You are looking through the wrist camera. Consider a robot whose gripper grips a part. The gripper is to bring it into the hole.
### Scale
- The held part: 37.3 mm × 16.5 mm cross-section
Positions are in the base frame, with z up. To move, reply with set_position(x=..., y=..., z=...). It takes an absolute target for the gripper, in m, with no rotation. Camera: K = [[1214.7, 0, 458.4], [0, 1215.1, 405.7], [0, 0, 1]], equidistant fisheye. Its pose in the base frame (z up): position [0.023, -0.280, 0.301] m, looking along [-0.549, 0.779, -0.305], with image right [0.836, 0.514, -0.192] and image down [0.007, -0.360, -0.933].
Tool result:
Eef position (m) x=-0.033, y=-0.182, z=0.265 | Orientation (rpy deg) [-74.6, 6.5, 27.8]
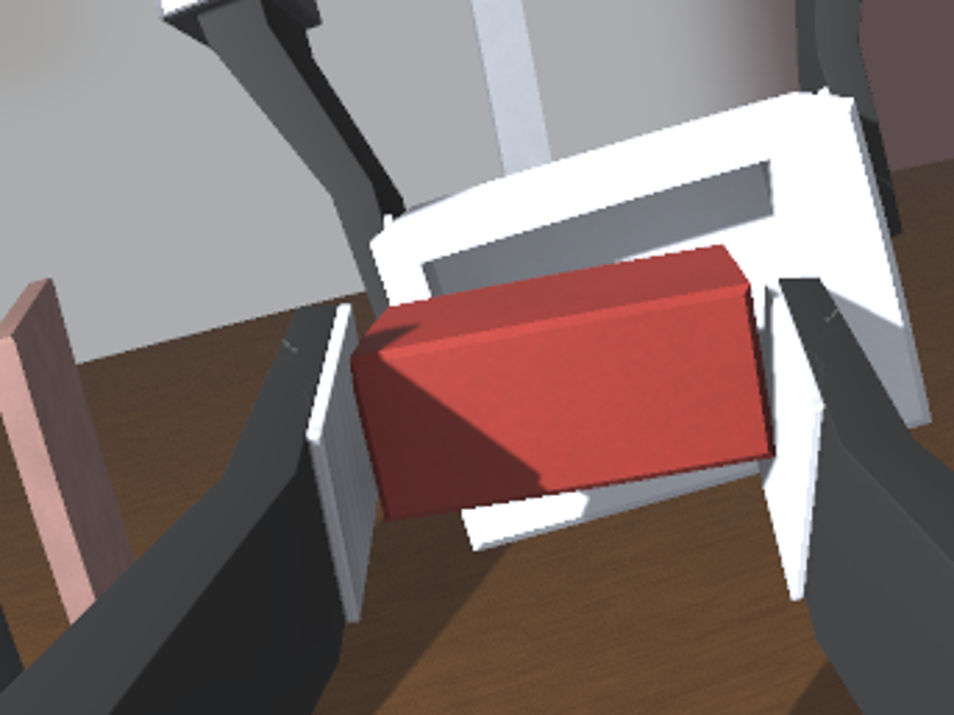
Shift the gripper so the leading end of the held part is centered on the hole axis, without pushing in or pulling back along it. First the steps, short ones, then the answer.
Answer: Now at x=-0.033, y=-0.182, z=0.265
Move by x=0.006, y=0.003, z=0.002
x: -0.033 + 0.006 = -0.027
y: -0.182 + 0.003 = -0.179
z: 0.265 + 0.002 = 0.267
=> set_position(x=-0.027, y=-0.179, z=0.267)
